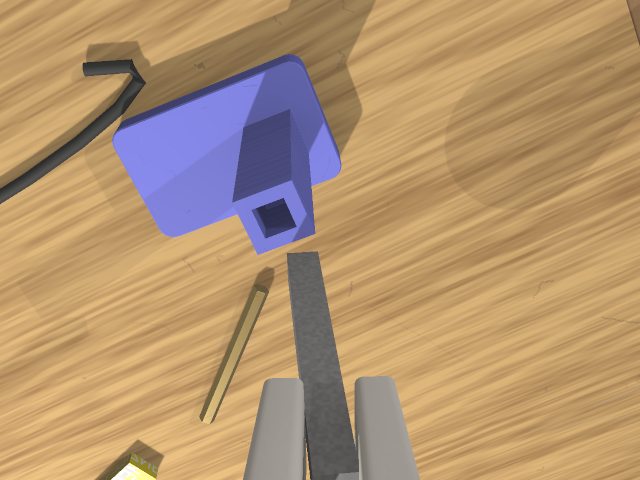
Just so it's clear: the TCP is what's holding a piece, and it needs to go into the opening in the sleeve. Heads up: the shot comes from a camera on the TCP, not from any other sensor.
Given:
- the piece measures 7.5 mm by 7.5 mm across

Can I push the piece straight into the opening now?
Not yet. Tilt the piece's rear end 3° left, pivoting on its tip. Turn it 20° counterclockwise, as seen from its rear end. Move the piece 6.7 mm left and 12.5 mm to the near side. Then slide it straight in.
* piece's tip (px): (302, 265)
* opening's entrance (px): (274, 218)
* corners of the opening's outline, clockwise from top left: (251, 209), (283, 197), (296, 226), (265, 238)
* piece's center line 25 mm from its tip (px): (311, 325)
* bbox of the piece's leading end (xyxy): [286, 251, 318, 279]
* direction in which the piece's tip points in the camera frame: [-0.10, -0.49, 0.87]
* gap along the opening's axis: 0.4 mm
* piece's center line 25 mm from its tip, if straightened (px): (305, 323)
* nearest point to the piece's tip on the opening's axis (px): (274, 219)
